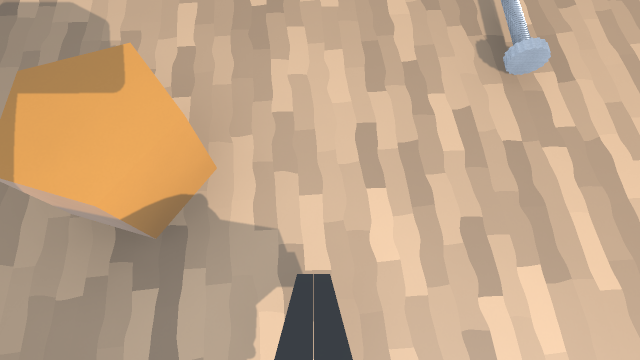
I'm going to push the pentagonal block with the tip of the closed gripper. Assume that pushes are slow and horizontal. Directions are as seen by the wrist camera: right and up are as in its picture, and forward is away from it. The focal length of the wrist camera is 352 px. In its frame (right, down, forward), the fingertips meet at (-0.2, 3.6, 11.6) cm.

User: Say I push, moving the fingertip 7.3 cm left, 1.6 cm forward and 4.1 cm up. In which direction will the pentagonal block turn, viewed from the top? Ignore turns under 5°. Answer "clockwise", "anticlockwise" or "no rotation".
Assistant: clockwise

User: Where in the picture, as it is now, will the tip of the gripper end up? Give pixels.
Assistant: (120, 165)
